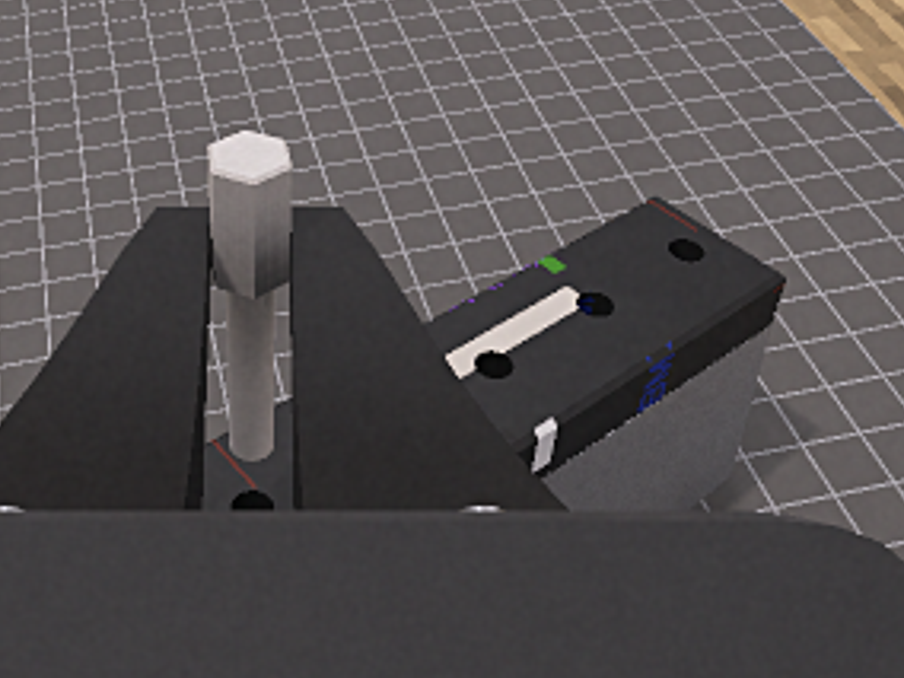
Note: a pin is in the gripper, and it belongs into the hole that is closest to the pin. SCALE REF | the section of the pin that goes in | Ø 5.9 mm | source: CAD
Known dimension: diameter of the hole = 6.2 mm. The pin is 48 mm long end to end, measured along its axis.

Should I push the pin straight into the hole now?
Yes. It's lined up and straight, so slide it straight in.
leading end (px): (251, 443)
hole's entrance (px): (252, 508)
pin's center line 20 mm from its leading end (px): (250, 335)
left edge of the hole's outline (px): (230, 508)
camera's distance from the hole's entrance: 18.0 cm
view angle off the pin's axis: 41°
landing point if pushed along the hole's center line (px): (252, 508)
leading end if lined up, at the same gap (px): (251, 443)
